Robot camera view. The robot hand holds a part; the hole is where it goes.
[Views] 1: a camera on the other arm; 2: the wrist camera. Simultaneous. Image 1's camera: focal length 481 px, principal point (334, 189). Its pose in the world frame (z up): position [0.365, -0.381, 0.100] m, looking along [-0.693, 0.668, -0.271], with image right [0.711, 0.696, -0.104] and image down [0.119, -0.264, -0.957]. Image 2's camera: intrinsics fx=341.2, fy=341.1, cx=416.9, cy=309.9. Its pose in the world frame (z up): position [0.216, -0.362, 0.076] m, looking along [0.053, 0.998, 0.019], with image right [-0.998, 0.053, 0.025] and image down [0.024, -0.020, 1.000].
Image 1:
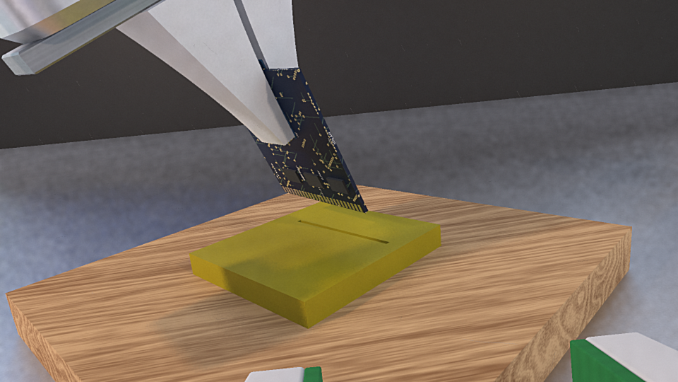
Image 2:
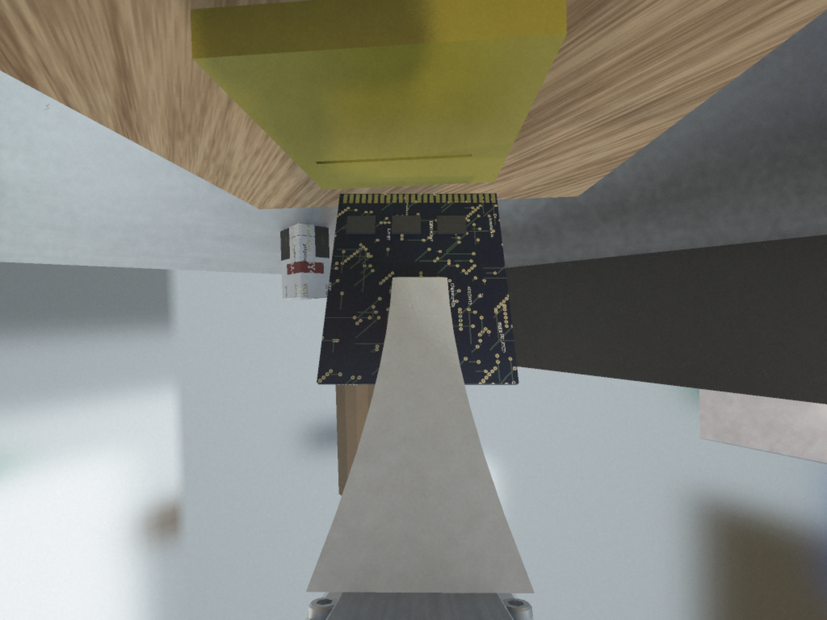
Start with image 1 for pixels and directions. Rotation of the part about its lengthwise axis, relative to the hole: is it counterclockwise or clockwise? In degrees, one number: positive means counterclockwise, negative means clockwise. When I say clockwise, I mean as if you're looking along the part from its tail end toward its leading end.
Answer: -3
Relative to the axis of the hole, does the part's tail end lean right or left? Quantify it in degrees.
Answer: left, 18 degrees
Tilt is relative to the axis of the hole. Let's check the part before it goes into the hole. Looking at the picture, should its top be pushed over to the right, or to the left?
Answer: Right
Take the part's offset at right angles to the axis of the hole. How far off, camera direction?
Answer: 5.9 mm too far from the camera.
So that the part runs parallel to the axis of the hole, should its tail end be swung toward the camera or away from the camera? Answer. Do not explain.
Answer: away
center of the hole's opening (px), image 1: (339, 230)
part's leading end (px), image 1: (323, 200)
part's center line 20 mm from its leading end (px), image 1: (303, 163)
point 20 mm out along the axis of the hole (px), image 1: (334, 184)
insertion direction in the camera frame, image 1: [0.10, 0.96, 0.27]
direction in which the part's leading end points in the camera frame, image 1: [0.39, 0.75, 0.53]
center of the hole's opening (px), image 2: (392, 159)
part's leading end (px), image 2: (418, 194)
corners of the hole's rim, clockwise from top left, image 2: (315, 161), (471, 154), (470, 156), (317, 164)
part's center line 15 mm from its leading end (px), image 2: (417, 232)
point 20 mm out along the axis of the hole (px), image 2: (394, 220)
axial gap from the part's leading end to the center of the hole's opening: 12.0 mm
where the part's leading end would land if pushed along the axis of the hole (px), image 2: (417, 158)
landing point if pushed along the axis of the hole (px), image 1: (326, 227)
